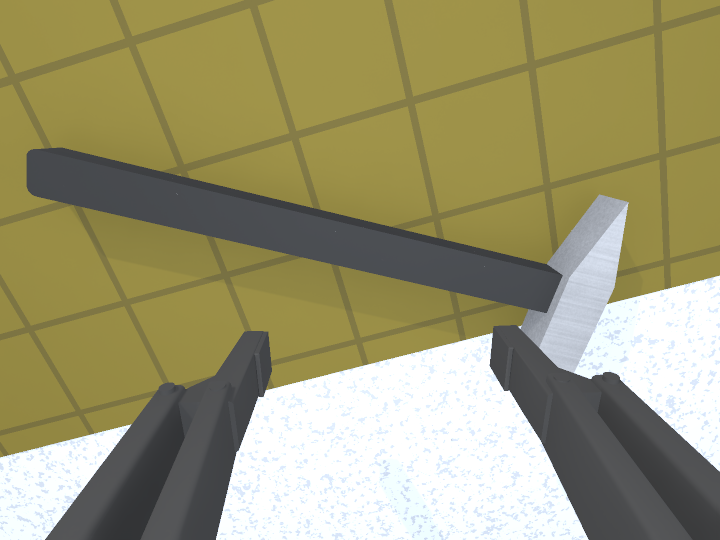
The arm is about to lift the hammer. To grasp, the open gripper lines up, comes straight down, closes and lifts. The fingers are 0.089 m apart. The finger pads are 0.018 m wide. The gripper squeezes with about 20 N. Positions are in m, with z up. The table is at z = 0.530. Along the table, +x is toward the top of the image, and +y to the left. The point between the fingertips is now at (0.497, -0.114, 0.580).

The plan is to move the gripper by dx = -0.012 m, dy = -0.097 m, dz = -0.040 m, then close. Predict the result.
It's held firmly, and lifts cleanly.

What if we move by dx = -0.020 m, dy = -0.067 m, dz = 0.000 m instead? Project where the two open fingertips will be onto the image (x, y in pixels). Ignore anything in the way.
(435, 391) and (645, 386)

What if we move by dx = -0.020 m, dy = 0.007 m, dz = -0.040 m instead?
(274, 346) and (448, 342)

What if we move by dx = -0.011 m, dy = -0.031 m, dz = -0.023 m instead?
(349, 345) and (539, 341)

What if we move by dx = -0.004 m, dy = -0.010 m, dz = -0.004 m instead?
(296, 354) and (510, 349)
